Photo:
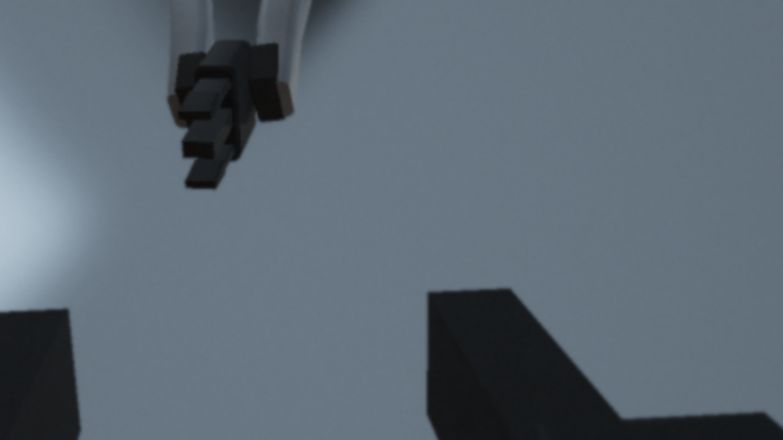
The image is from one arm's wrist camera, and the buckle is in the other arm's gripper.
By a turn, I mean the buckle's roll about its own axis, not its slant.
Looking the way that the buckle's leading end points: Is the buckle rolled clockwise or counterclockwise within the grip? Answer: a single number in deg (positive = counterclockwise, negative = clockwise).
6.3
